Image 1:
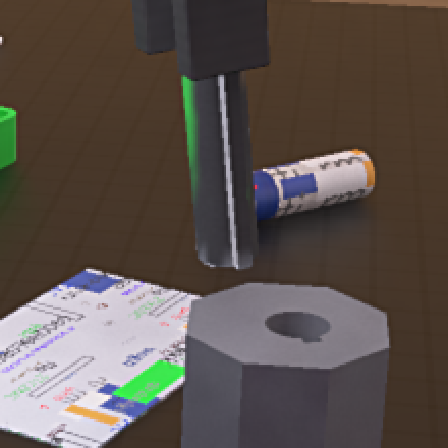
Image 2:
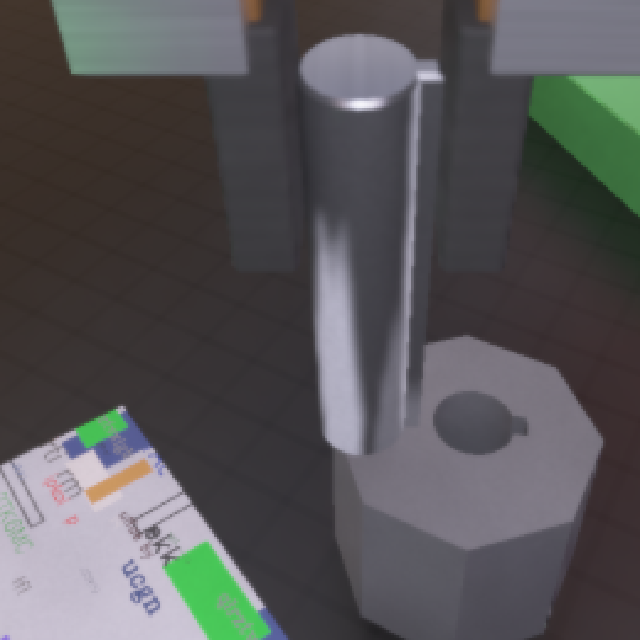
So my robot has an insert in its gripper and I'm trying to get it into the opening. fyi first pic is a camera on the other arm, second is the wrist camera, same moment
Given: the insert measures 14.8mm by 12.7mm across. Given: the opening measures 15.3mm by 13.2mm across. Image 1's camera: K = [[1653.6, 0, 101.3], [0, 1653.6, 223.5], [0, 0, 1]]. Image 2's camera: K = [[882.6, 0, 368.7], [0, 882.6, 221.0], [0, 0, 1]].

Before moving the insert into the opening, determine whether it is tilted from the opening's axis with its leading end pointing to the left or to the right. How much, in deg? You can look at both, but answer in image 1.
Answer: Right, 7 degrees

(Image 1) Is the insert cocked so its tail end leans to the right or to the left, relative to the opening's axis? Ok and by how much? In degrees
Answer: Left, 7 degrees

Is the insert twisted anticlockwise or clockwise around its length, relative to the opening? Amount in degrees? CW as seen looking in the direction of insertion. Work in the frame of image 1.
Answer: Anticlockwise, 5 degrees

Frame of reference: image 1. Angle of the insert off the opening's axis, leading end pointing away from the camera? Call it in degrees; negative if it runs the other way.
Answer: +2

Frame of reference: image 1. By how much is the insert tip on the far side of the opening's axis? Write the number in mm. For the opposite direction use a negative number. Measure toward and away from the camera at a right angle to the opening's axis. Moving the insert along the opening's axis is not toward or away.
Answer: +12.7

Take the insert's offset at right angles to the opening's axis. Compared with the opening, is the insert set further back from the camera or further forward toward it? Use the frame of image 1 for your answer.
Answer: Further back

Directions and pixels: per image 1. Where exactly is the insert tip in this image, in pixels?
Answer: (228, 255)

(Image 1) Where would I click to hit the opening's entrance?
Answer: (297, 324)

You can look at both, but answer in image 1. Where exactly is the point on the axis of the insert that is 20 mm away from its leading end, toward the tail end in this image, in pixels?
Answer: (221, 165)

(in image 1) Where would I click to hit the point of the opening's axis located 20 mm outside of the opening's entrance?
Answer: (303, 232)

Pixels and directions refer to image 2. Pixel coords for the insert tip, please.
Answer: (362, 419)

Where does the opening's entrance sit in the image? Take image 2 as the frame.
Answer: (473, 422)

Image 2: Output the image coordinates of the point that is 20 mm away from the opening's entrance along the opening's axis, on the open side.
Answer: (485, 332)

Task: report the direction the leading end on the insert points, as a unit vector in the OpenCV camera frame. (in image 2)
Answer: [0.00, 0.72, 0.69]

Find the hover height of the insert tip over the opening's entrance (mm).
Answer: 9.0 mm

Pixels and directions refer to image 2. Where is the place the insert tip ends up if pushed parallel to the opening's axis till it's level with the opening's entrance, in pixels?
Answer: (361, 458)

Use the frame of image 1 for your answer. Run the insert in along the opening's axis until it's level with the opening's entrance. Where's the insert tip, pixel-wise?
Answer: (226, 295)

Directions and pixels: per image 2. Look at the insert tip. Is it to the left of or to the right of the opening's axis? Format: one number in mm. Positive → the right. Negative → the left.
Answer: -17.2

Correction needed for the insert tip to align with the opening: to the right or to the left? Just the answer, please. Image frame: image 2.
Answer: Right
